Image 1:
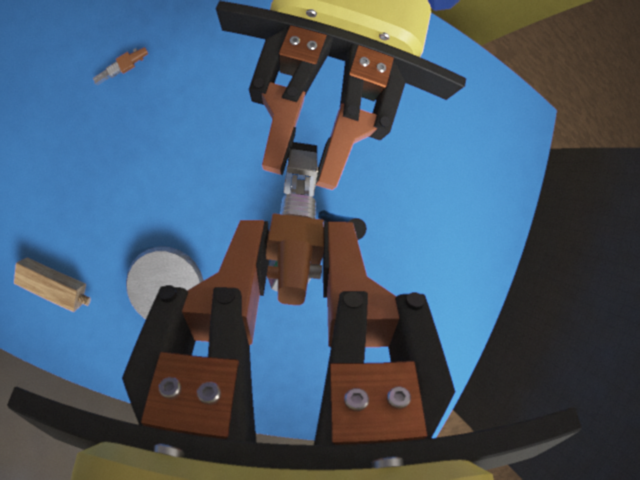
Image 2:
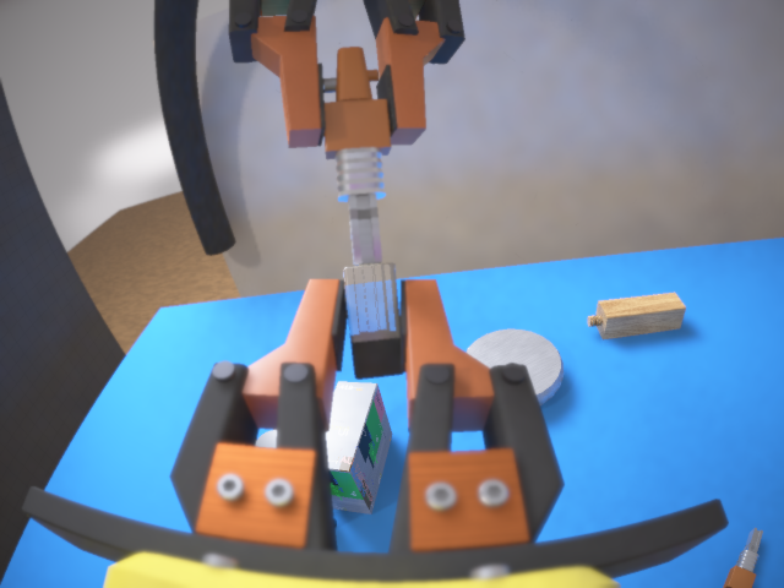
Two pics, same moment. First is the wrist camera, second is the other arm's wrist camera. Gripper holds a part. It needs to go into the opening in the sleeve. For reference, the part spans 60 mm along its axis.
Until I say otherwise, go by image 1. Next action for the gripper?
It's lined up and straight, so slide it straight in.

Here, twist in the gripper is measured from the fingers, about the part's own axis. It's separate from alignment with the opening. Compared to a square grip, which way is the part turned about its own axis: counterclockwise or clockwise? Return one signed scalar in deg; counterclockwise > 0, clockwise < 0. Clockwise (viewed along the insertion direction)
-7
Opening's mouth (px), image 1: [300, 182]
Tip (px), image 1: [300, 183]
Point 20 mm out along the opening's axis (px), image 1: [298, 210]
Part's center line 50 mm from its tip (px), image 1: [293, 269]
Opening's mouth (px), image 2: [367, 265]
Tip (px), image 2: [367, 263]
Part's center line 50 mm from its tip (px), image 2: [352, 83]
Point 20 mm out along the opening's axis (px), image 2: [360, 188]
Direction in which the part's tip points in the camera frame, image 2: [0.09, 0.99, 0.05]
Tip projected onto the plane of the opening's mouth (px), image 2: [367, 265]
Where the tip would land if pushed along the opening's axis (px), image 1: [300, 182]

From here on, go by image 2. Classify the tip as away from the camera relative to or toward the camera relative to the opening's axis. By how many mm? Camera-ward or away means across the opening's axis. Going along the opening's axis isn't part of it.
0.0 mm

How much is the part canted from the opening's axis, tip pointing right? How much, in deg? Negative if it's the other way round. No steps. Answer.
0
